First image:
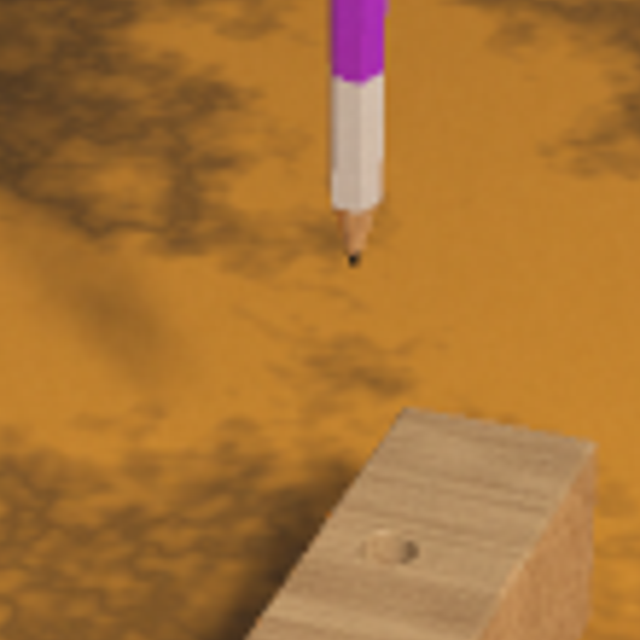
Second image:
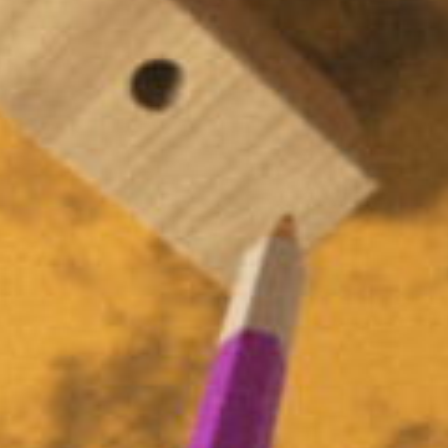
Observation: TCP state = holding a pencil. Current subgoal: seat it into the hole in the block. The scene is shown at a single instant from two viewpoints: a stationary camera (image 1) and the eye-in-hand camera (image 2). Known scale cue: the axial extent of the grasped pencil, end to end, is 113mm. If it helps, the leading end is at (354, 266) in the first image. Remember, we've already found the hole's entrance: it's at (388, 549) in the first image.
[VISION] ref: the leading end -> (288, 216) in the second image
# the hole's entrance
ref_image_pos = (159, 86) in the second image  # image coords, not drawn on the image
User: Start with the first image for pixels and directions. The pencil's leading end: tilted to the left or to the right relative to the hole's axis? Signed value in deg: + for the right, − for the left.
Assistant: -1
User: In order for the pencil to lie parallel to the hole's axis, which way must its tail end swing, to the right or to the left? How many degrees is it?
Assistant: 1° left
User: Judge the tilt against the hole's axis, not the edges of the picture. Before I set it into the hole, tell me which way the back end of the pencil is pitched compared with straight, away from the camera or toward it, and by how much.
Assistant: Toward the camera by 16°
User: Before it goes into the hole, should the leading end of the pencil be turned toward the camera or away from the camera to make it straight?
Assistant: toward
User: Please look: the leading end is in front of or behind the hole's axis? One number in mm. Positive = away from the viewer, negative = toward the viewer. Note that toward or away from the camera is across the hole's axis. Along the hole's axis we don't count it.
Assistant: 13.6
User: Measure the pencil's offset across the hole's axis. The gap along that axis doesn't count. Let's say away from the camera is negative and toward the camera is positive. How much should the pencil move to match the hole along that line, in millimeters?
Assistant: +13.6 mm
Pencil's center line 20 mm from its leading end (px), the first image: (355, 165)
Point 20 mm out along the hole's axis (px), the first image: (387, 435)
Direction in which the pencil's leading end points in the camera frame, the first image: [0.01, 0.54, 0.84]
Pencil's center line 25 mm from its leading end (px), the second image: (266, 301)
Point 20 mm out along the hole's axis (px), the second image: (169, 144)
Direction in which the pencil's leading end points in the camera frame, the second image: [0.15, -0.56, 0.82]
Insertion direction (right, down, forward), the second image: [-0.11, -0.64, 0.76]
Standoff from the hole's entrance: 40.7 mm
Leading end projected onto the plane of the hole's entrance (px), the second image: (249, 88)
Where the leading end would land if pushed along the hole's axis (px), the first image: (355, 501)
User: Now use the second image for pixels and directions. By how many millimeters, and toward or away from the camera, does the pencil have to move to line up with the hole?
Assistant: 4.2 mm toward the camera.
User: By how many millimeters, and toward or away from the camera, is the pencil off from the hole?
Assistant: 4.2 mm away from the camera.
